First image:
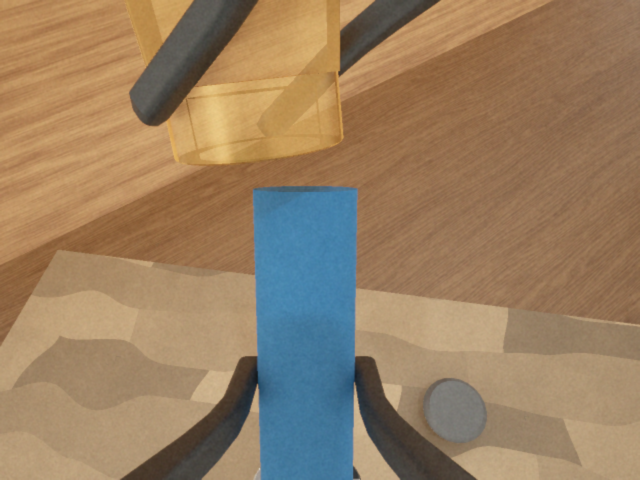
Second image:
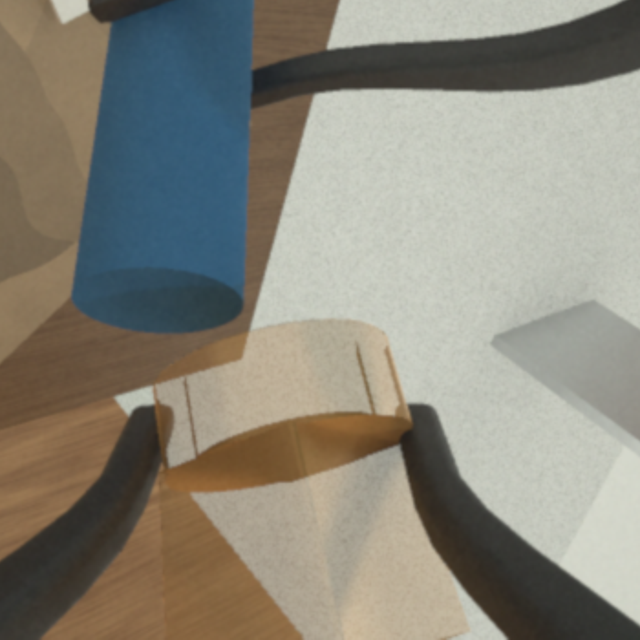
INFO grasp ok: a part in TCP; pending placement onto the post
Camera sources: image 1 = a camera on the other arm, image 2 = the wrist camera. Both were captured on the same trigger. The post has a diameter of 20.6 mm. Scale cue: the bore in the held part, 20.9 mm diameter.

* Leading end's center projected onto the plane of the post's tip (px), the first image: (261, 192)
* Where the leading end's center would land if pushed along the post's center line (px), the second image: (273, 306)
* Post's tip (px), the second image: (158, 303)
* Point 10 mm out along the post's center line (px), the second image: (151, 384)
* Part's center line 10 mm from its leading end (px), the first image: (251, 84)
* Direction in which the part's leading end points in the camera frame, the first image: [0.10, 0.93, 0.36]
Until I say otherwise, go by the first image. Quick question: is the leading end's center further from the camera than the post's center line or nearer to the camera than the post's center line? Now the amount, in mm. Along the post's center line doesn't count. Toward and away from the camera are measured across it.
11.3 mm nearer
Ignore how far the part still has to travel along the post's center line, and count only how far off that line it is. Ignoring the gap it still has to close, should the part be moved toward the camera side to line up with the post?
No
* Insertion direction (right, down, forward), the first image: [0.00, 0.98, 0.18]
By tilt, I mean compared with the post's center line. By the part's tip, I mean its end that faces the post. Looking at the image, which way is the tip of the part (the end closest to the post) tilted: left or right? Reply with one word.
right
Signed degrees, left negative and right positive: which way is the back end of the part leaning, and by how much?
-6.8°
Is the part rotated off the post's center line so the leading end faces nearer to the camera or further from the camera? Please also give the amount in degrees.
10.3° further
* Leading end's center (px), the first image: (260, 147)
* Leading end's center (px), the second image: (272, 366)
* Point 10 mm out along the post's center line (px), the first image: (305, 136)
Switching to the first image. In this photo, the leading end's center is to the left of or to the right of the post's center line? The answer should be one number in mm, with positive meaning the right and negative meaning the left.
-8.0
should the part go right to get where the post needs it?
yes
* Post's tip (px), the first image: (305, 188)
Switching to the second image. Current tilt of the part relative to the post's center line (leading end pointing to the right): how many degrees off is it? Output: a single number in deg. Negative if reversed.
-12.3
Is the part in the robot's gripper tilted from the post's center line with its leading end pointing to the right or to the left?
Left
